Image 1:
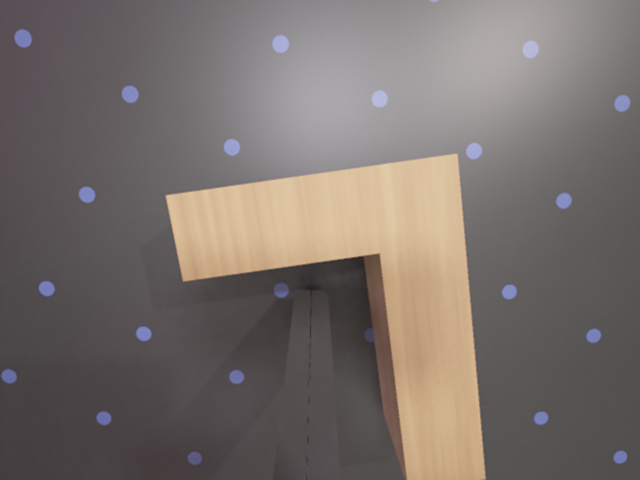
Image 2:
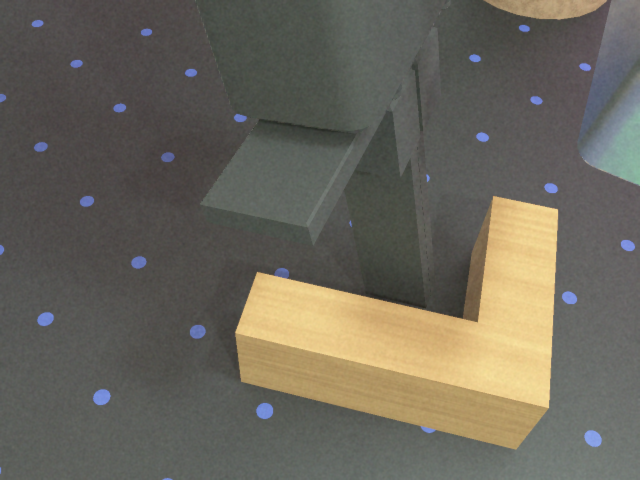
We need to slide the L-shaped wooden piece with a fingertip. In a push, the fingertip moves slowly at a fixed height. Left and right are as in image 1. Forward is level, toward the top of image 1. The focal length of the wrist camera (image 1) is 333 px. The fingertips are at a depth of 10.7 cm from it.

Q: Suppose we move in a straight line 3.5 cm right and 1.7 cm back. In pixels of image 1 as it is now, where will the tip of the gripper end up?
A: (416, 368)

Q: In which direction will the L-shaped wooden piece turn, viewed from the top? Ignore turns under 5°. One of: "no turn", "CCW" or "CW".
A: CCW
